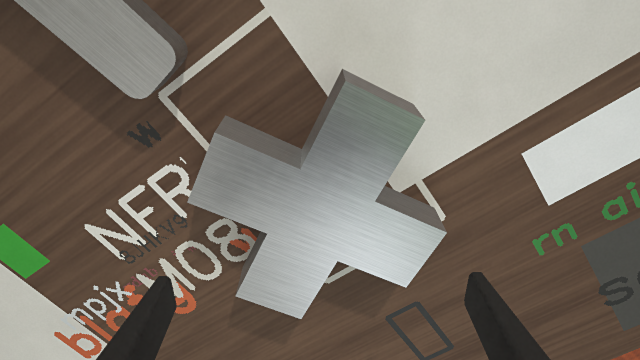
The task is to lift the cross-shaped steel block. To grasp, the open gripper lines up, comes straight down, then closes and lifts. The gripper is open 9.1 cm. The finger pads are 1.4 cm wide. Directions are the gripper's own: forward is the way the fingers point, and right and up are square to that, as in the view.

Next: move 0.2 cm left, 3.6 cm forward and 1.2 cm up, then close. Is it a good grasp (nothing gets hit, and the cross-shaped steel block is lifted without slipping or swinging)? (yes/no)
yes

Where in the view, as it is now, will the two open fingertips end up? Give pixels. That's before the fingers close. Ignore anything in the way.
(192, 201) and (433, 198)

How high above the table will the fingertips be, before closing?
1.0 cm

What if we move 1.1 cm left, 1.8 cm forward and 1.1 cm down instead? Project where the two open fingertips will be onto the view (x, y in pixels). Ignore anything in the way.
(163, 282) and (415, 278)

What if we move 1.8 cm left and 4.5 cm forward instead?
(164, 216) and (387, 213)

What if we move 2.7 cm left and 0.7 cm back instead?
(74, 308) and (382, 304)
